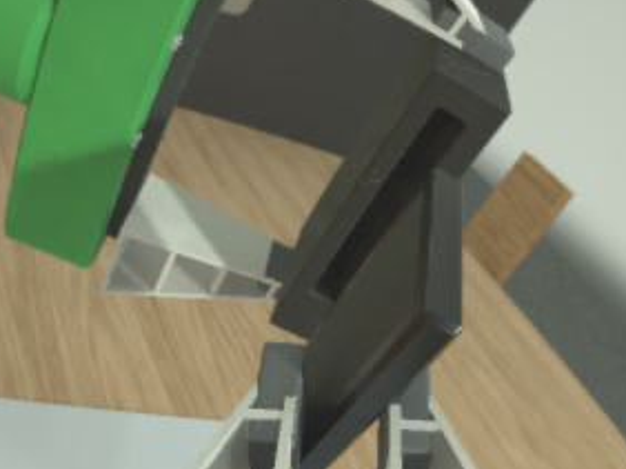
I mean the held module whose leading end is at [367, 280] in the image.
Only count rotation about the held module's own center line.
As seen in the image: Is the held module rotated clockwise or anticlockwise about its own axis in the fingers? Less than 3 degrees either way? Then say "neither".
Clockwise

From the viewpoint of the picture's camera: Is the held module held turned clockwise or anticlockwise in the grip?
Clockwise

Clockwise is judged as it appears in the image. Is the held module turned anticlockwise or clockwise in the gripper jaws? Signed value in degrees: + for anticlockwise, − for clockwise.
-25
